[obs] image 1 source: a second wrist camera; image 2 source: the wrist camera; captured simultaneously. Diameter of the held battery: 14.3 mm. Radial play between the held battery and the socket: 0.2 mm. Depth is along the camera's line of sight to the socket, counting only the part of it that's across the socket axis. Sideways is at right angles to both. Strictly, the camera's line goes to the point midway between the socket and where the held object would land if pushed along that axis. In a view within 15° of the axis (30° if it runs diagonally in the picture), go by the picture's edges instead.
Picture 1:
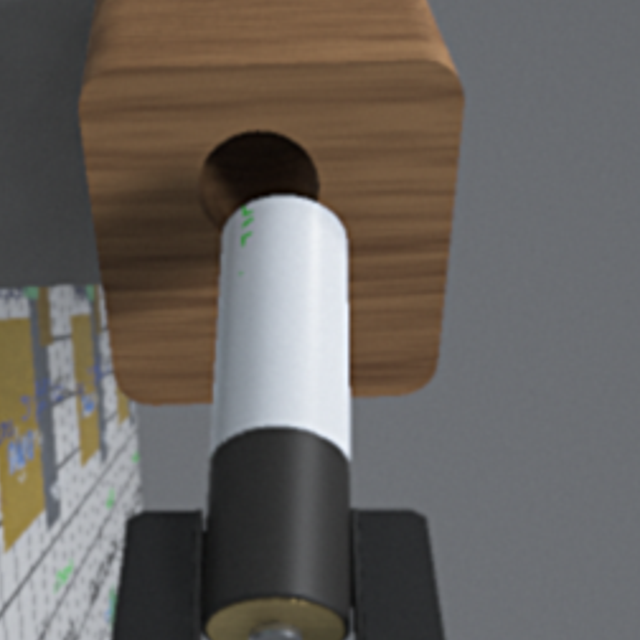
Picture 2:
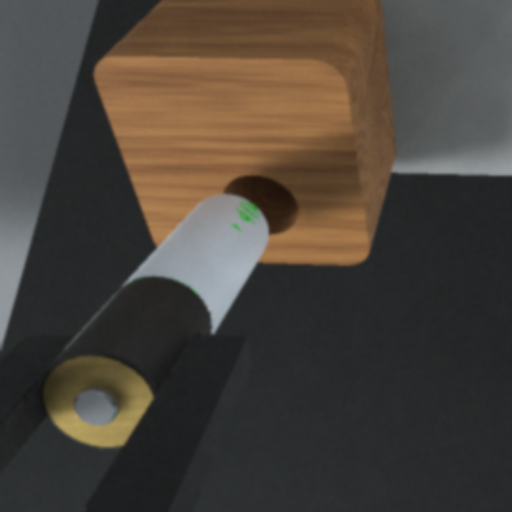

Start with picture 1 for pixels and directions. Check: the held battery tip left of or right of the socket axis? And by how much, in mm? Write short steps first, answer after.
Leading end at (284, 241), socket at (258, 189)
Gap along the axis ≈ 9.4 mm
Pushed straight in, it lands at (279, 202)
Its miss has a component of 19.4 px right
Scale that way ≈ 8.29 px/mm
Offset = 19.4 / 8.29 = 2.3 mm
=> right, 2.3 mm
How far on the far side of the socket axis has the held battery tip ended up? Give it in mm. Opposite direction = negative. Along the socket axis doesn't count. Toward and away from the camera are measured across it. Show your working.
Picture 1: leading end at (284, 241), socket at (258, 189)
Picture 2: leading end at (229, 229), socket at (260, 205)
Let g be the gap along the axis, d the offset away from picture 1's camera, and s the offset to the right in picture 1
s ≈ 2.3 mm
In picture 1 it looks 5.9 mm out along the axis: 0.45 g + 0.89 d - 0.02 s = 5.9
In picture 2 it looks 6.2 mm out along the axis: 0.68 g - 0.6 d + 0.42 s = 6.2
Solving: g = 9.4 mm, d = 1.9 mm
=> 1.9
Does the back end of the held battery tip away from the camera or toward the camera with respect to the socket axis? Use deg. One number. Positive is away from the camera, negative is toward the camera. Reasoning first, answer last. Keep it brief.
If it were straight, the held battery would be seen about 29° from end-on
It's seen about 45° from end-on
Its back end leans 45 - 29 = 16° away from the camera, so its leading end points toward the camera
=> 16
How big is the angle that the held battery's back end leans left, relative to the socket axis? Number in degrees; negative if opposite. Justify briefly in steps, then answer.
Leading end at (284, 241)
30 mm back along its center line: (279, 455)
If it were straight, that would be at (303, 396)
The difference has a component of 30.0 px left
At about 10.05 px/mm, that's 30.0 / 10.05 = 3.0 mm
Its back end leans asin(3.0 / 30) = 6° that way, so its leading end points right
=> 6
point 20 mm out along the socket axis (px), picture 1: (267, 276)
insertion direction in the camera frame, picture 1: [-0.07, -0.69, 0.72]
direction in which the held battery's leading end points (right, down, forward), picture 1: [0.01, -0.86, 0.51]
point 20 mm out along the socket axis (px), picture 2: (225, 277)
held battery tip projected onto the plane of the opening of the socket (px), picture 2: (246, 198)
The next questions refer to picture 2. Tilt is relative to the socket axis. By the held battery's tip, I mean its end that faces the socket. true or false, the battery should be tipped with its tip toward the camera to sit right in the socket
true
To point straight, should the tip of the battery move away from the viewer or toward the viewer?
toward
